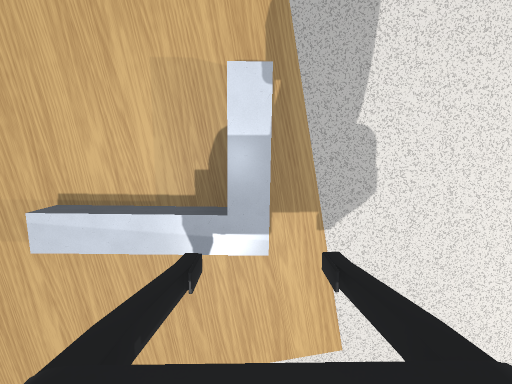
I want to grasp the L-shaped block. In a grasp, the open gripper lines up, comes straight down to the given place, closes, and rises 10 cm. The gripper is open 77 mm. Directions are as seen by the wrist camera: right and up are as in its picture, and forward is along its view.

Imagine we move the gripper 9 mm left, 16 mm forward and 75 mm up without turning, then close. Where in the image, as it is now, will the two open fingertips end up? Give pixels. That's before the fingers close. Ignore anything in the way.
(194, 150) and (303, 149)

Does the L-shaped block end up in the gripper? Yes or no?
Yes
